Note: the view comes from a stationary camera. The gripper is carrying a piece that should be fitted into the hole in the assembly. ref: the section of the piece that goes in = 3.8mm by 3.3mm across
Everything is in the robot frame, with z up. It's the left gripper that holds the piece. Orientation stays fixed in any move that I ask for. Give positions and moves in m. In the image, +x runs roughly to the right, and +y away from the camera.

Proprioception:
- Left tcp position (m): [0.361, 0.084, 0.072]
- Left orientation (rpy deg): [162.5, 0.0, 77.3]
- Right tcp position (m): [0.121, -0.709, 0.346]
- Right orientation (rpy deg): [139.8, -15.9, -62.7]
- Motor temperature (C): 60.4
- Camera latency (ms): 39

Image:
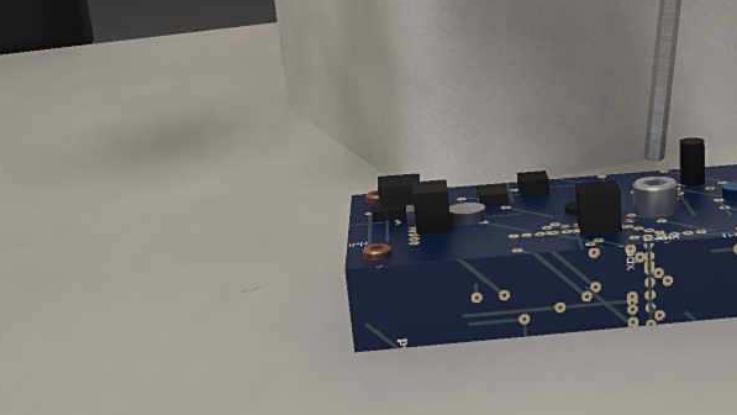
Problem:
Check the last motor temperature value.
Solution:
60.4 C

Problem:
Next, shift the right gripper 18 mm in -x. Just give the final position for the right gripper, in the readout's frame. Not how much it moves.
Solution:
[0.103, -0.709, 0.346]
